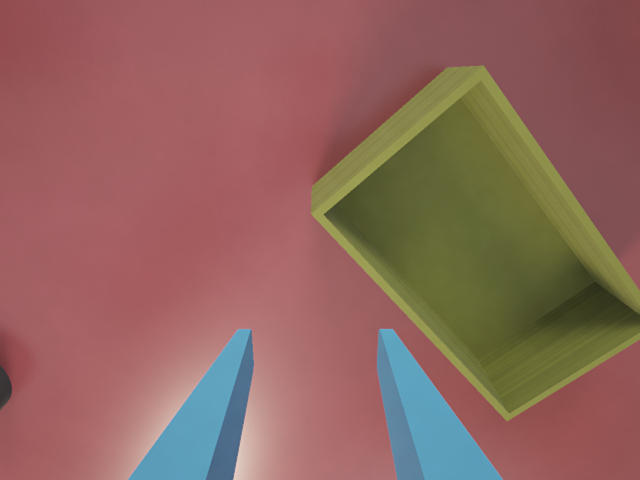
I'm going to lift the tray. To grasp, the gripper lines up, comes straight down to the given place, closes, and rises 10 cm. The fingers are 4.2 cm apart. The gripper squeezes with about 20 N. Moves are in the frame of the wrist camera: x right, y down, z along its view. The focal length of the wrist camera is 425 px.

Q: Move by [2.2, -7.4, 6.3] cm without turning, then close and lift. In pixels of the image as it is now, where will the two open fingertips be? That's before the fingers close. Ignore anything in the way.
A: [318, 161] and [404, 161]

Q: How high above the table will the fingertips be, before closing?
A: 3.4 cm

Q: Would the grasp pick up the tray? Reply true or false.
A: true
